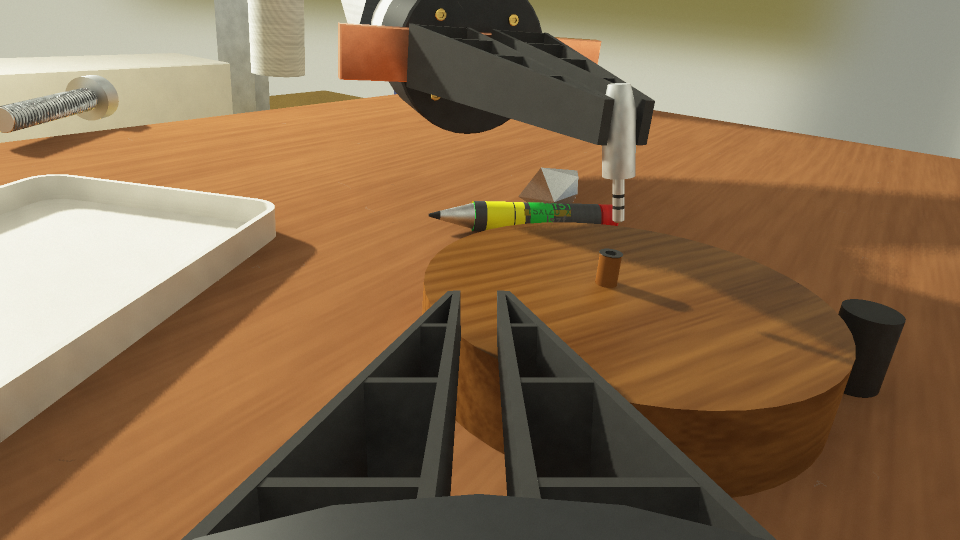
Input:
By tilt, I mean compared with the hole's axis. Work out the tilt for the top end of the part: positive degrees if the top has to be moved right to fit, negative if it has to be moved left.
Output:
+8.8°

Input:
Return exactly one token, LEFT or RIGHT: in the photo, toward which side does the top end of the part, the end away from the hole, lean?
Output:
LEFT
